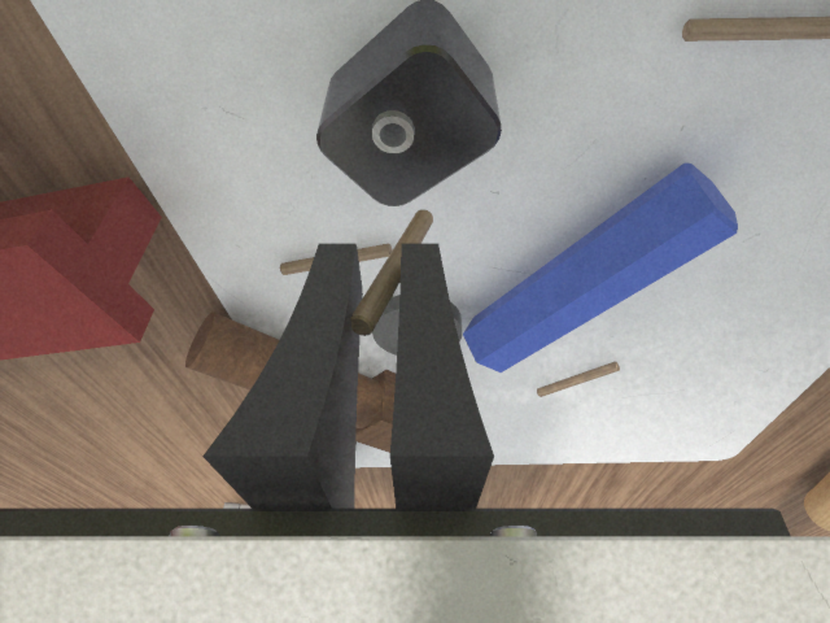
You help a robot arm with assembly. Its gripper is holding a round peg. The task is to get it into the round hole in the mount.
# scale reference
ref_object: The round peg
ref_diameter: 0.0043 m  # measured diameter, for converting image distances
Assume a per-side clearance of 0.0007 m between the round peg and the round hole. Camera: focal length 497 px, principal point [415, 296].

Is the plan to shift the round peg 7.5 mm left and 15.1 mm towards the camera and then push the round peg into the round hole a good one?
No. Tilt the round peg's back end 16.2 degrees right and 12.8 degrees away from the camera, pivoting on its tip. Then make that move, and guide it straight in.
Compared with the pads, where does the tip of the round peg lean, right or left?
right
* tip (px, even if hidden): [424, 217]
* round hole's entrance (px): [392, 135]
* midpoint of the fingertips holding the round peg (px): [381, 267]
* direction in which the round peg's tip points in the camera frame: [0.28, -0.58, 0.76]
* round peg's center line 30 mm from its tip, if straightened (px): [424, 326]
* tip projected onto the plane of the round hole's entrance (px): [424, 193]
